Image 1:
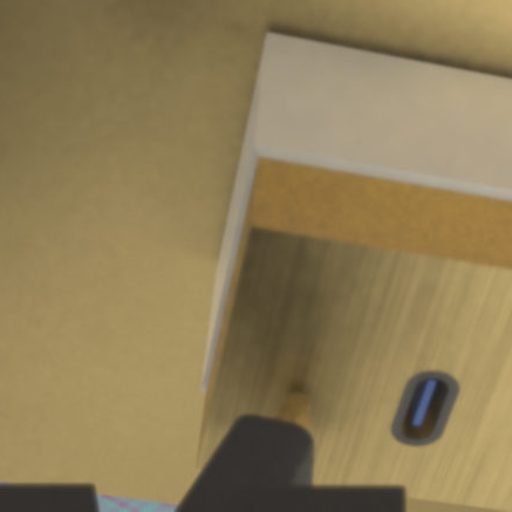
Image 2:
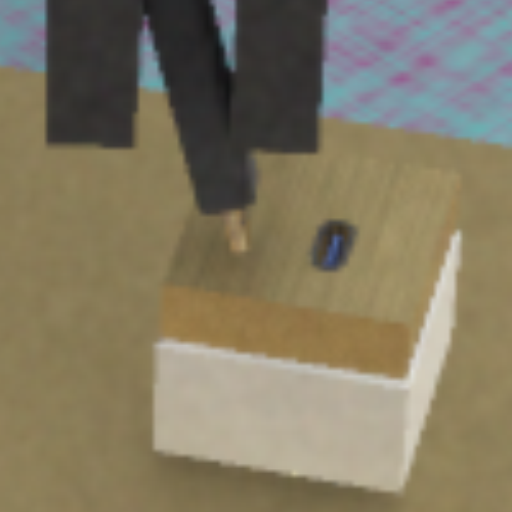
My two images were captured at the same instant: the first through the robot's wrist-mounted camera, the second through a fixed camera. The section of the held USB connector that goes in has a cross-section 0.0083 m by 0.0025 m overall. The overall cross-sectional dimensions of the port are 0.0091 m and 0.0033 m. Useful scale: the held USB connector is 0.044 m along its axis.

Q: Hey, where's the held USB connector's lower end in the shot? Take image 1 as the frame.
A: [298, 426]
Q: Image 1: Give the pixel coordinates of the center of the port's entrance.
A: [424, 409]
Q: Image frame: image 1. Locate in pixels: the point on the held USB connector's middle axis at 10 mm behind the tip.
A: [262, 486]
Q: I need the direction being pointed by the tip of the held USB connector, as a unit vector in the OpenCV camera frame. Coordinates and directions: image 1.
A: [0.24, -0.38, 0.89]
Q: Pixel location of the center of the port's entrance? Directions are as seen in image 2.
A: [332, 245]
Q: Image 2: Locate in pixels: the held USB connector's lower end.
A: [242, 241]
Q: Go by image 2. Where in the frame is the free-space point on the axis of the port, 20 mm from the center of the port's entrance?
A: [339, 129]
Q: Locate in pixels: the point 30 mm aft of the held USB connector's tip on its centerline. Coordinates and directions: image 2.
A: [188, 42]
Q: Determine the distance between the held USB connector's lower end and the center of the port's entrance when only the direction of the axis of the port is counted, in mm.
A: 1.2 mm
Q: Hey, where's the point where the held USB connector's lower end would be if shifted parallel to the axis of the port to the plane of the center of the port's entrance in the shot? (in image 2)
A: [241, 248]
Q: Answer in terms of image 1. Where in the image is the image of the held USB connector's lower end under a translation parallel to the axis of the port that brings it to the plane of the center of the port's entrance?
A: [298, 417]
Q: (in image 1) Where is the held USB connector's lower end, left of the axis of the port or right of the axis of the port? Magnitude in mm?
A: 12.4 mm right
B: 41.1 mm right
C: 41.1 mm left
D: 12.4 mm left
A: D
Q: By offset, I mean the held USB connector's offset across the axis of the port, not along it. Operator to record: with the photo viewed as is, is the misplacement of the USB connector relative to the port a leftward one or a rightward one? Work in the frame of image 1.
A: Leftward
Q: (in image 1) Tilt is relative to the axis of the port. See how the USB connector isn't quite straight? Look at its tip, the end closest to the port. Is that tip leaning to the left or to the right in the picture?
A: Right
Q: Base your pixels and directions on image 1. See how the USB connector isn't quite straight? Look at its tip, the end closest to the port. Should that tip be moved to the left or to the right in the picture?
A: Left
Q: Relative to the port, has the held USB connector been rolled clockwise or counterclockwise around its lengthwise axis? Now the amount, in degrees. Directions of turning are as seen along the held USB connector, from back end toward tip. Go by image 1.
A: Counterclockwise, 12 degrees
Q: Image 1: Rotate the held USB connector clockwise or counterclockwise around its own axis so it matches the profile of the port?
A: Clockwise
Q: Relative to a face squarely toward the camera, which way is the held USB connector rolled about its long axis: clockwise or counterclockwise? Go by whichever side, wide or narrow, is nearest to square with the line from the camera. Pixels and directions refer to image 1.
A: Counterclockwise
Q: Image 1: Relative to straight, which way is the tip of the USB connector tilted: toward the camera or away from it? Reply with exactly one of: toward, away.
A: away
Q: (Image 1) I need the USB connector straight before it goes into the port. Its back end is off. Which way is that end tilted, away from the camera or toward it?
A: Toward the camera.
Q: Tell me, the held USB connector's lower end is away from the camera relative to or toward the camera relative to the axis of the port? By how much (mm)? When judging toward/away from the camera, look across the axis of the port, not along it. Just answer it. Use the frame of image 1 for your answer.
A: Away, 1.2 mm
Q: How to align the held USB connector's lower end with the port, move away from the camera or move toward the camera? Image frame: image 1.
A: Toward
